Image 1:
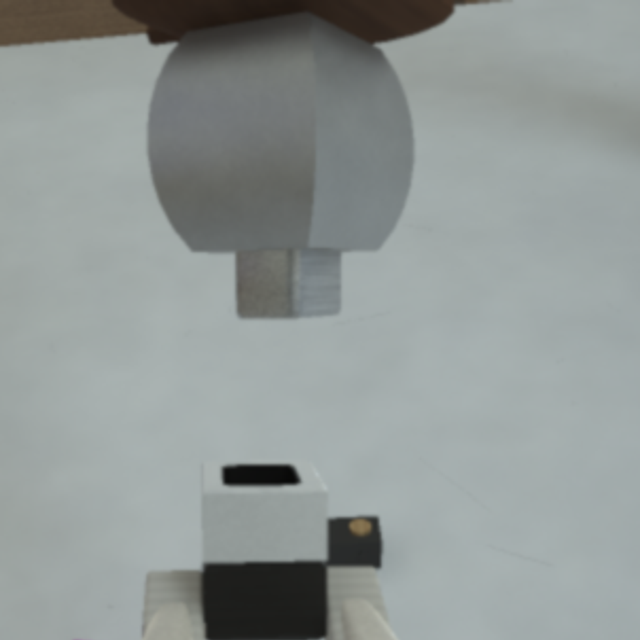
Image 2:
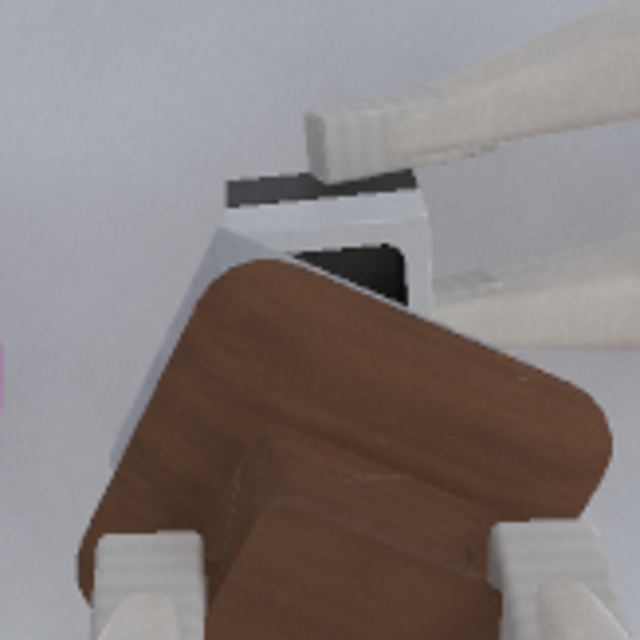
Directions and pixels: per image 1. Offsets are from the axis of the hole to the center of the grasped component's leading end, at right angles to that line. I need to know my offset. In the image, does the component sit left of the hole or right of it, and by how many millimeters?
Right of it, 5 mm

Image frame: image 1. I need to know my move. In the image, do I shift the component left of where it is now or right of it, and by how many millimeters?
Left of it, 5 mm

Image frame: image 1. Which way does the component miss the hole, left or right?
right

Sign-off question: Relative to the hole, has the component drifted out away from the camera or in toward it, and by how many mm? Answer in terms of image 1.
Out away from the camera, 4 mm

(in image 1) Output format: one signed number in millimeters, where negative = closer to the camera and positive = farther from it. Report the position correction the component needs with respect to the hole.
-4
